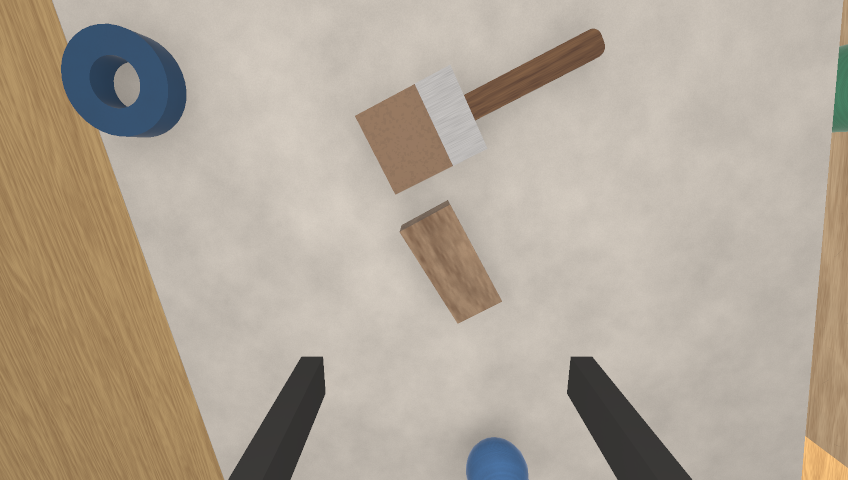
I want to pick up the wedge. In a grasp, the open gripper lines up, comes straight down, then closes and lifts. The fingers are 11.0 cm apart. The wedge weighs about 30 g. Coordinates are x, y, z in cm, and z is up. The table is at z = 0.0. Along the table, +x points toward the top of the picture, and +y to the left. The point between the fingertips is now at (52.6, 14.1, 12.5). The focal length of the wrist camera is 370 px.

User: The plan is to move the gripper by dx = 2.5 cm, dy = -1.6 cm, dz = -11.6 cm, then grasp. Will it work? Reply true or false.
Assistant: true

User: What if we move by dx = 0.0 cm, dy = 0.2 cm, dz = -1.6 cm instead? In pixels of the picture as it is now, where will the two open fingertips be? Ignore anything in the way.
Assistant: (330, 355) and (552, 355)

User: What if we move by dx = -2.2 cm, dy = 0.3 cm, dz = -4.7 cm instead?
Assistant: (342, 359) and (529, 359)
